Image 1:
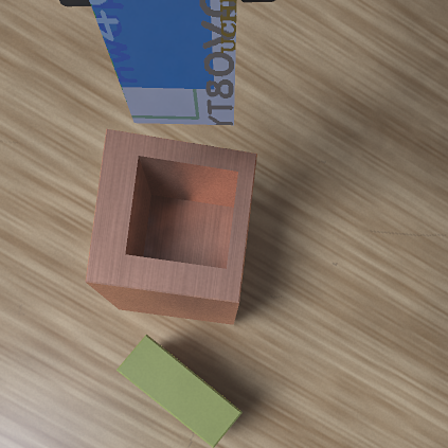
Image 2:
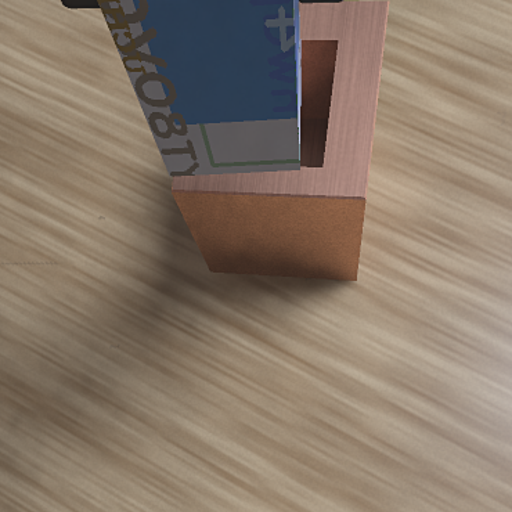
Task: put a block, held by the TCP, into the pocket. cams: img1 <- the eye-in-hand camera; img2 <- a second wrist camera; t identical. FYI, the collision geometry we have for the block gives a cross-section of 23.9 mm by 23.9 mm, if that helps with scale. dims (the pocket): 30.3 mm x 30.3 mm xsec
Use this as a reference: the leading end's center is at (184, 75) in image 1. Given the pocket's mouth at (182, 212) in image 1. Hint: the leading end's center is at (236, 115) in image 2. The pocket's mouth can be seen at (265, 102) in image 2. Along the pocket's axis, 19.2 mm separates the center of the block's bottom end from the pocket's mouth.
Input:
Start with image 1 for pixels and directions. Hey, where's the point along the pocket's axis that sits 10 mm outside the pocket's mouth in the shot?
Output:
(178, 191)

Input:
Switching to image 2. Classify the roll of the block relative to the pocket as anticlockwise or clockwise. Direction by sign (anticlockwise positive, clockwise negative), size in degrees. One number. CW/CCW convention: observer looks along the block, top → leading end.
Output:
7

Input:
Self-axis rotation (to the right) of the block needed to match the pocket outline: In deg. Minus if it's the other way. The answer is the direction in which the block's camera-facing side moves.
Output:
-7

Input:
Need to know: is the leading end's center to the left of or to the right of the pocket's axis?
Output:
Left

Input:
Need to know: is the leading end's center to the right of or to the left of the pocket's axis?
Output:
Left

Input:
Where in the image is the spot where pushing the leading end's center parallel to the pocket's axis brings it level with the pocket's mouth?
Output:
(255, 196)

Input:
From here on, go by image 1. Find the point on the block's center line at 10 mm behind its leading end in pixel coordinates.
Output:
(177, 29)

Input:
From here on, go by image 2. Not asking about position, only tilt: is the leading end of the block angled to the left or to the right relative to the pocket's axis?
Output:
Left

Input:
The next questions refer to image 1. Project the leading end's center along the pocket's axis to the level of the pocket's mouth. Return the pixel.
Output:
(191, 139)

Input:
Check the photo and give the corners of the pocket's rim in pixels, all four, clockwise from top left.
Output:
(138, 155), (238, 171), (226, 268), (125, 254)

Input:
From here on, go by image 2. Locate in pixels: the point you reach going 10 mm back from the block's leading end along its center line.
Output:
(223, 51)

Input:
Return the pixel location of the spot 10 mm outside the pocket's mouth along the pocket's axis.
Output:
(258, 53)

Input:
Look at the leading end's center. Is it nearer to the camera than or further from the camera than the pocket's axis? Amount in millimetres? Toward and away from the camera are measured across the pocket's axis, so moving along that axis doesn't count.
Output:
21.6 mm nearer

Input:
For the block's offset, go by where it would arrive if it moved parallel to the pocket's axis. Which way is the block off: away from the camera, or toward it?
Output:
toward
